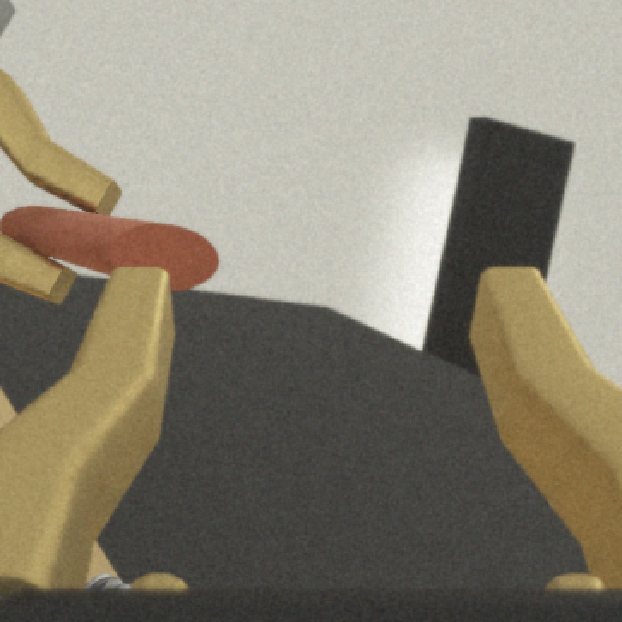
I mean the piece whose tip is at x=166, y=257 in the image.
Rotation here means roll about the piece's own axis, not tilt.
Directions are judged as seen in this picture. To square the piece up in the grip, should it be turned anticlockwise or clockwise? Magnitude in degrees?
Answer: 20° clockwise

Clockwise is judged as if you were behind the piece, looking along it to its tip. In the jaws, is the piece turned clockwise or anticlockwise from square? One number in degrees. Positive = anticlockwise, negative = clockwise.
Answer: -20
